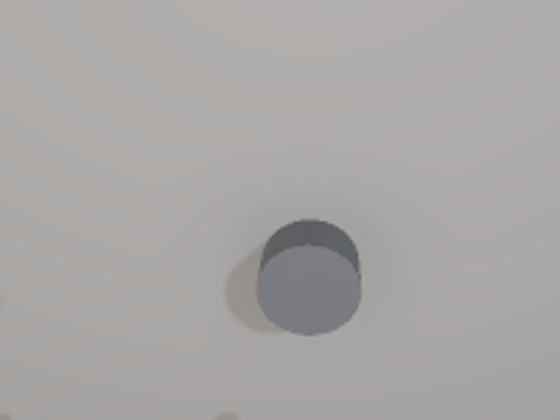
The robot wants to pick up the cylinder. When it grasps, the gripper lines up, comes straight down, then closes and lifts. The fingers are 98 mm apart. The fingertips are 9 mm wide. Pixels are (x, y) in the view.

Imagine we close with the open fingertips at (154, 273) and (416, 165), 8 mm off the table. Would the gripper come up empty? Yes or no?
Yes
